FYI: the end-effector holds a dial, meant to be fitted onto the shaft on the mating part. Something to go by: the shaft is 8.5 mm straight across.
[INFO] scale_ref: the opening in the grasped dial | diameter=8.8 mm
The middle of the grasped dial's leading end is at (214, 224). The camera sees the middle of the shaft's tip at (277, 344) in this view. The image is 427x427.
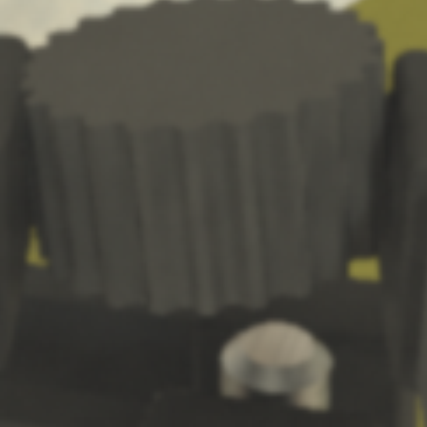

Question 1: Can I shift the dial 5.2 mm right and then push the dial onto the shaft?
No. Swing the dial's back end 7° right and 4° towards the camera, pivoting on its leading end. Then make that move, and push it straight on.
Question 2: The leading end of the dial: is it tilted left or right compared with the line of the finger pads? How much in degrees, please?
right, 7°
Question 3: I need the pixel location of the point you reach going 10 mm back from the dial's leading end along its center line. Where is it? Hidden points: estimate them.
(202, 104)
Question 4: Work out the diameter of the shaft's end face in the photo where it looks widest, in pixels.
72 px
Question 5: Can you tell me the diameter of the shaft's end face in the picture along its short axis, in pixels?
42 px
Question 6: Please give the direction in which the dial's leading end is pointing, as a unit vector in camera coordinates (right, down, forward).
[0.10, 0.92, 0.37]
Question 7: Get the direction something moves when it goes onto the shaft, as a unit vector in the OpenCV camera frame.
[-0.01, 0.89, 0.45]
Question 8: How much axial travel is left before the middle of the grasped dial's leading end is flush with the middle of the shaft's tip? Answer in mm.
10.8 mm
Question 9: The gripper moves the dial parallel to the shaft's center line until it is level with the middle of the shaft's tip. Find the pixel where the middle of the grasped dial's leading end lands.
(211, 340)
